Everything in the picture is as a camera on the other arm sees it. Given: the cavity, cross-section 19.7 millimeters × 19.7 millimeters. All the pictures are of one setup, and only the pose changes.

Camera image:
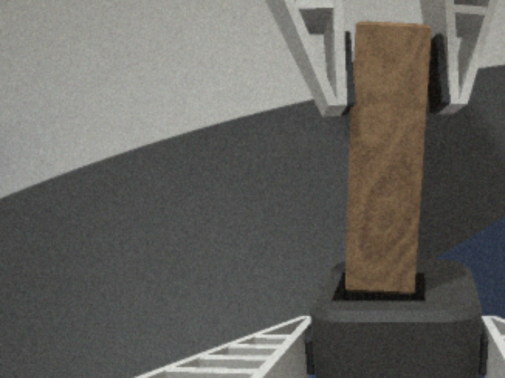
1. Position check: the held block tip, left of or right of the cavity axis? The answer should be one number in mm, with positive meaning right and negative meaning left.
0.0

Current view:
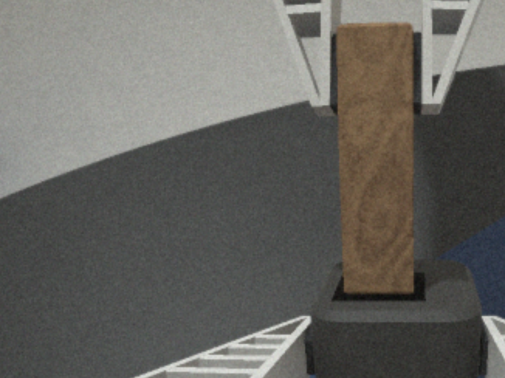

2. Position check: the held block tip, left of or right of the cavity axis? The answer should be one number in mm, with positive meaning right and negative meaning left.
0.0

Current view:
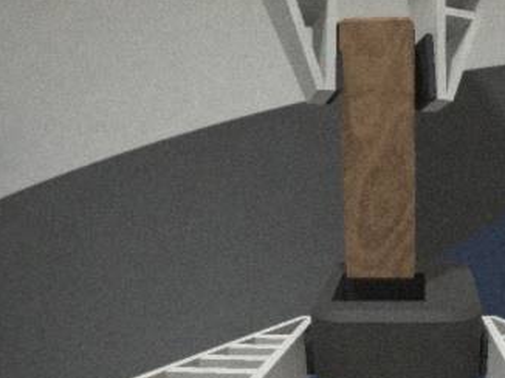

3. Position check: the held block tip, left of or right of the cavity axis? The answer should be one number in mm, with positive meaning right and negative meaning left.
0.5

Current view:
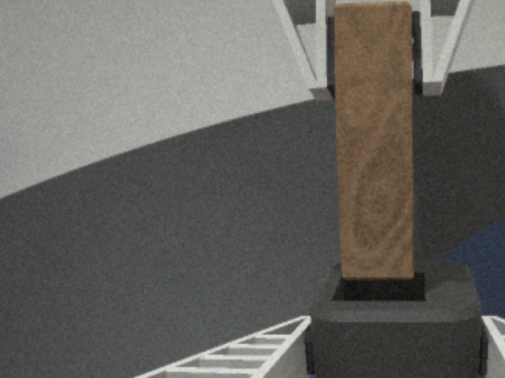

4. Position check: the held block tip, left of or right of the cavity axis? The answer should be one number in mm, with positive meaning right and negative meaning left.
-0.1

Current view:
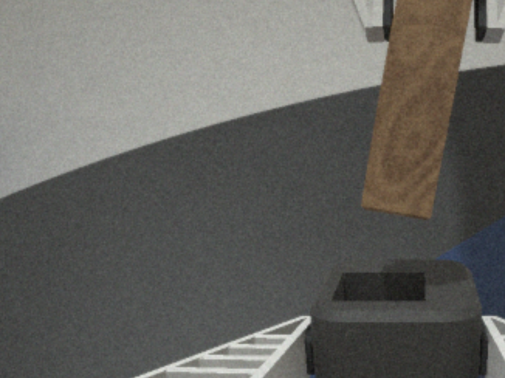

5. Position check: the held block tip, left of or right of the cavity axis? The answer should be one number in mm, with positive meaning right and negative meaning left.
3.7
